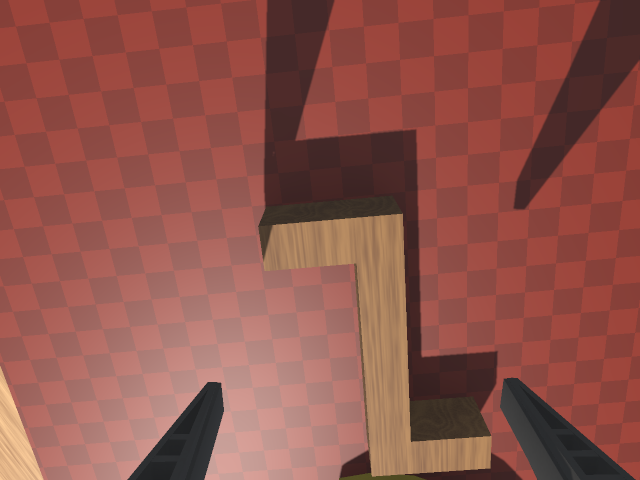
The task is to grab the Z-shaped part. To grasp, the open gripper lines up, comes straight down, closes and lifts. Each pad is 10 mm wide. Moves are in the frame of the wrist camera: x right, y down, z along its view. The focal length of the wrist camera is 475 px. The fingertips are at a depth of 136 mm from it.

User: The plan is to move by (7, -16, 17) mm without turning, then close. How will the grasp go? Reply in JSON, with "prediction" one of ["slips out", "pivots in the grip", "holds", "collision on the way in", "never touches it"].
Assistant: {"prediction": "never touches it"}
